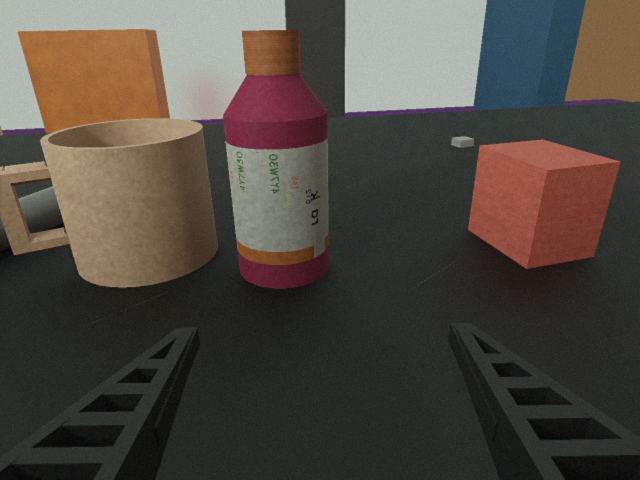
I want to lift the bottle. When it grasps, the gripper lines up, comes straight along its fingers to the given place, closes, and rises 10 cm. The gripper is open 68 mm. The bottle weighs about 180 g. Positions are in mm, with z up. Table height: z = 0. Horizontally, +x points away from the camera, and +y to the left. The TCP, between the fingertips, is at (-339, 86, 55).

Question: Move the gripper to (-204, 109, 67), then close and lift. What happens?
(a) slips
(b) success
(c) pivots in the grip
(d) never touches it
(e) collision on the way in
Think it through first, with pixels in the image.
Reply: Open fingertips: (216, 160) and (342, 158)
Their height above the table: 67 mm
Way in: clear.
The fingers overlap it by 22 mm from their tips.
Width at the pads: 52 mm
Once gripped, the pads press on it about 10° from head-on.
Weight: about 180 g
Center of mass: (279, 179)
The pads can hold that.
Answer: b

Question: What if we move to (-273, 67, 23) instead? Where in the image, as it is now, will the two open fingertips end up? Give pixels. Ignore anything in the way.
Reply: (289, 300) and (444, 298)

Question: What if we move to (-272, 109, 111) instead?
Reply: (158, 92) and (349, 88)

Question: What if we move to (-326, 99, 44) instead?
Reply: (172, 336) and (391, 332)

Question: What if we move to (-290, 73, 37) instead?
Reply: (268, 293) and (443, 290)

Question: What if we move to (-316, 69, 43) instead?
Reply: (272, 319) and (478, 316)

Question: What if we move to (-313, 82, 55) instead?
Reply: (230, 284) and (438, 281)

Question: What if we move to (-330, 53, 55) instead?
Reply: (318, 314) and (552, 310)

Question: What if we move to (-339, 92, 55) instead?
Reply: (175, 336) and (425, 332)
